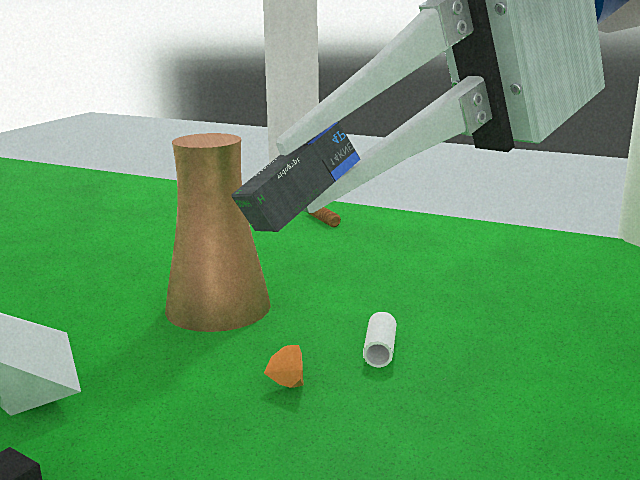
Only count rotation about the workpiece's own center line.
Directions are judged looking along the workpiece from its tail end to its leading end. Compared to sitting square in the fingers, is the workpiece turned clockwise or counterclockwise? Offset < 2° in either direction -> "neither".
Clockwise

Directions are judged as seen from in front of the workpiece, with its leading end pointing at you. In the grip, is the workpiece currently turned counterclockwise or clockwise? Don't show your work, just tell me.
Counterclockwise
